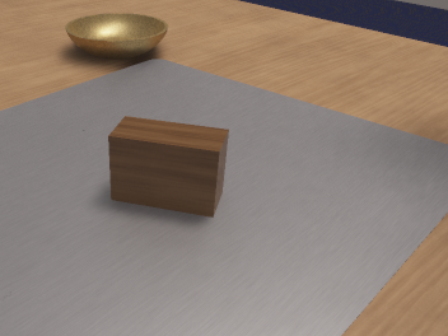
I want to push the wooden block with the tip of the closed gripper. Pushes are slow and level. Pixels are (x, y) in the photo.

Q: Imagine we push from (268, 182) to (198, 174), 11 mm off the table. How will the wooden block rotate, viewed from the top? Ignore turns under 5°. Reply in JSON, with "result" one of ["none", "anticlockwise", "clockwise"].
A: {"result": "anticlockwise"}
